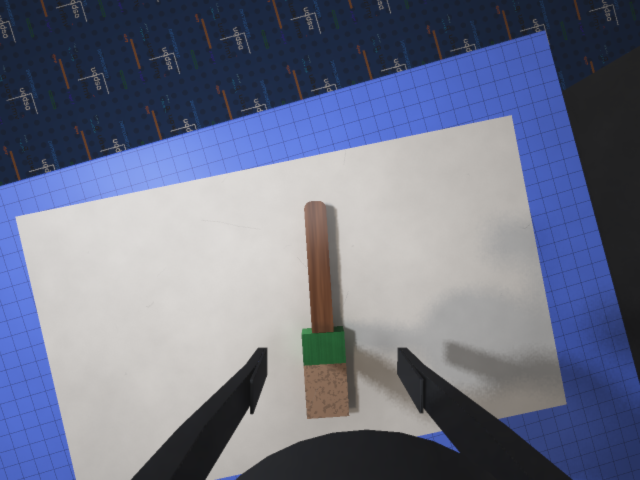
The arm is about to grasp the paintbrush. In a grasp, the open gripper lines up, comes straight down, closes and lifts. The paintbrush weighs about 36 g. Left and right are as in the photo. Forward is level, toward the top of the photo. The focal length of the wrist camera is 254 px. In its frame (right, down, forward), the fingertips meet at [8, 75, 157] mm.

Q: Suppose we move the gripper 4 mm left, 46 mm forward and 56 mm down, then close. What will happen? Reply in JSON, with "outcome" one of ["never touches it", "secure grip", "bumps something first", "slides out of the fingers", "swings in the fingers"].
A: {"outcome": "secure grip"}

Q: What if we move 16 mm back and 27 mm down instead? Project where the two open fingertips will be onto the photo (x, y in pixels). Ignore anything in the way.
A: [275, 363] and [385, 363]

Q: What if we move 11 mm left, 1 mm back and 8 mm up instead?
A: [247, 369] and [383, 369]

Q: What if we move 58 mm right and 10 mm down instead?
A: [358, 352] and [479, 352]

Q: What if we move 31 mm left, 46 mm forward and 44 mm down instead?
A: [239, 275] and [341, 275]

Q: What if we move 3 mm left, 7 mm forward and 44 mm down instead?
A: [274, 324] and [375, 324]

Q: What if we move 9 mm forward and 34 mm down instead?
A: [276, 326] and [382, 326]

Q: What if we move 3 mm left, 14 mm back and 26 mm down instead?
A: [271, 362] and [381, 362]

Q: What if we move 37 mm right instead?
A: [327, 360] and [456, 360]
